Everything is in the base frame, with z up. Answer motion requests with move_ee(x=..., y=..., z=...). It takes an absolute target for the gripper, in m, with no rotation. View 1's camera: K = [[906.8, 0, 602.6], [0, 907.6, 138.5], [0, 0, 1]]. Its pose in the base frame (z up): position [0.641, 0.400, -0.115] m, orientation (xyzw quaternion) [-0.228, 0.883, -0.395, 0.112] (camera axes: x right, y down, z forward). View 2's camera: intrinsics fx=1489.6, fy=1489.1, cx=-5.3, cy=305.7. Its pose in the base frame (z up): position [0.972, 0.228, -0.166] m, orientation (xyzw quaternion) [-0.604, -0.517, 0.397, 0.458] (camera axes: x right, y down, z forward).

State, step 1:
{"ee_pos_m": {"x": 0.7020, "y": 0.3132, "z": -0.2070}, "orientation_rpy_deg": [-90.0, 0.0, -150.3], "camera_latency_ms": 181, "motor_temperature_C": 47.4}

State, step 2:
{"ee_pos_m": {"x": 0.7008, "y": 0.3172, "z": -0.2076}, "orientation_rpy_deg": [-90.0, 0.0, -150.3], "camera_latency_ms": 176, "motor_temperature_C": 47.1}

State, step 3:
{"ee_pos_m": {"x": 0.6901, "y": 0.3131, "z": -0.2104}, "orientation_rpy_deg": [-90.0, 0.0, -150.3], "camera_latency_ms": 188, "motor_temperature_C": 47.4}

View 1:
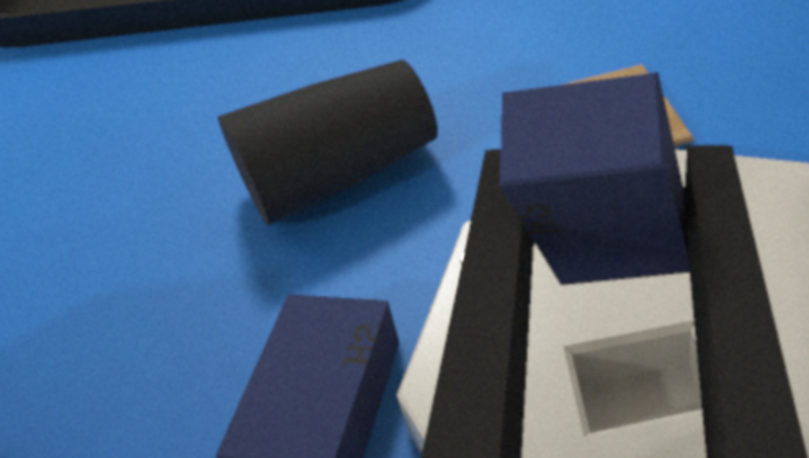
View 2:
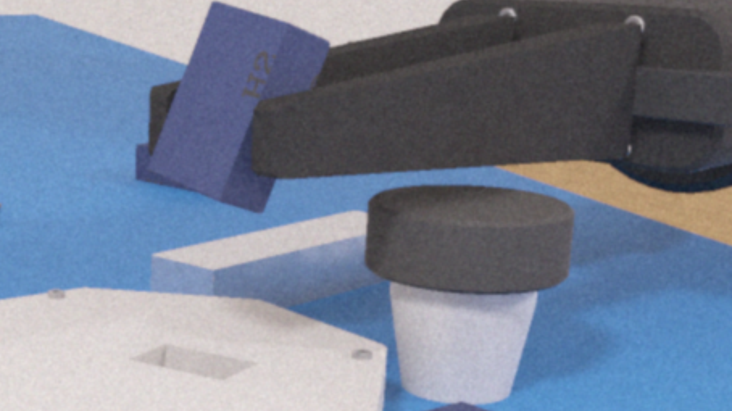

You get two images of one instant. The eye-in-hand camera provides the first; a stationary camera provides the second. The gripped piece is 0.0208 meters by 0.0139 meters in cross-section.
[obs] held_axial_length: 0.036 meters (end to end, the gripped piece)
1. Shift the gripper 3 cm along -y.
move_ee(x=0.6901, y=0.2831, z=-0.2104)
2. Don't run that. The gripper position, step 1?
{"x": 0.7020, "y": 0.3132, "z": -0.2070}
